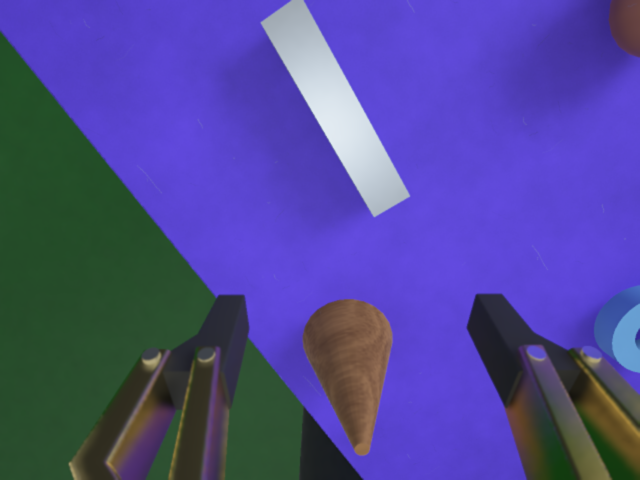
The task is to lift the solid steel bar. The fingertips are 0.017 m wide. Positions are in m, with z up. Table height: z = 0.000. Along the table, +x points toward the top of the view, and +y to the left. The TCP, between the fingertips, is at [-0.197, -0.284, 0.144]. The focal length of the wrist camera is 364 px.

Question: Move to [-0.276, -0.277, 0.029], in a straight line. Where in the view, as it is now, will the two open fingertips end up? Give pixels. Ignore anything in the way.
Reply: [273, 335] and [383, 335]

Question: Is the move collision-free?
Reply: No

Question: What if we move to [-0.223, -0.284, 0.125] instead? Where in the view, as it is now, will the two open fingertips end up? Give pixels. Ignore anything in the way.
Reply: [258, 345] and [444, 344]

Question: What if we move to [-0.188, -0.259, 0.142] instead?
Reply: [174, 286] and [398, 285]
